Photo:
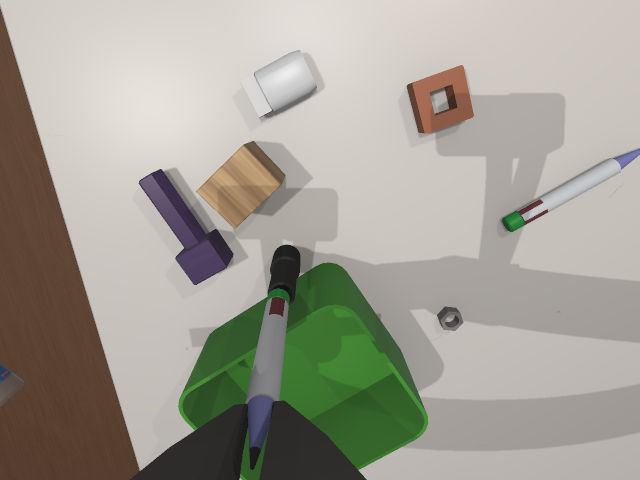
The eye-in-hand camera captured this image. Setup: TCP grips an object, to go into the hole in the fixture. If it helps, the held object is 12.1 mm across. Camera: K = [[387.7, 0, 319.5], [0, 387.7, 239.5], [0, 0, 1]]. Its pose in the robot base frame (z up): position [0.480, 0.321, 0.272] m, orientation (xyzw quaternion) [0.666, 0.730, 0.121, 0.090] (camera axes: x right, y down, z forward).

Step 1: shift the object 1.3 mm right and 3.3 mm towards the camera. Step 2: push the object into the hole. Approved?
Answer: No. That move goes the wrong way. Tilt the object's back end 3 deg towards the camera, pivoting on its leading end. Move the object 1.3 mm right and 3.3 mm away from the camera. Then slide it straight in.

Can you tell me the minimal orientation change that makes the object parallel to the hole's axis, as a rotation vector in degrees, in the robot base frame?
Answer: [0, -3, 0]

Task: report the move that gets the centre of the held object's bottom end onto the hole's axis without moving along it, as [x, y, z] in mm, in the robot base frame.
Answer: [3.4, 1.0, 0.0]

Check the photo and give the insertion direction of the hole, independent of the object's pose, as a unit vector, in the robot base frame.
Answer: [0.00, 0.00, -1.00]

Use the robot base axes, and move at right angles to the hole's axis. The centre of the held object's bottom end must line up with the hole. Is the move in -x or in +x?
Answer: +x
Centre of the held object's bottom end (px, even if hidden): (278, 297)
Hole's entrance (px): (281, 295)
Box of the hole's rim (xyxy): [270, 284, 292, 305]
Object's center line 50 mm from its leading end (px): (270, 352)
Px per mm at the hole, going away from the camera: 1.6
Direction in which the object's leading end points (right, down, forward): [-0.03, -0.34, 0.94]
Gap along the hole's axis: 10.5 mm
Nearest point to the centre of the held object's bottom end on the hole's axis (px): (280, 303)
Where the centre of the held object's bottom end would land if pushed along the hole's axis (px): (279, 289)
